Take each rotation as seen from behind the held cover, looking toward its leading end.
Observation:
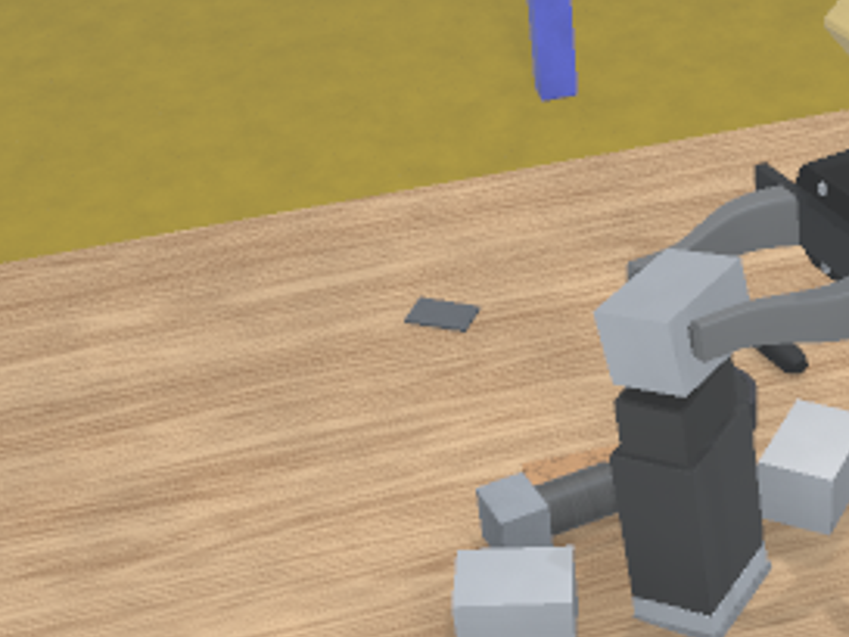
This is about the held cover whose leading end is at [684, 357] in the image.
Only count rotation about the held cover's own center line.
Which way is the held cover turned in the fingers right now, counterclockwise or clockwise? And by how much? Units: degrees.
Counterclockwise, 28°
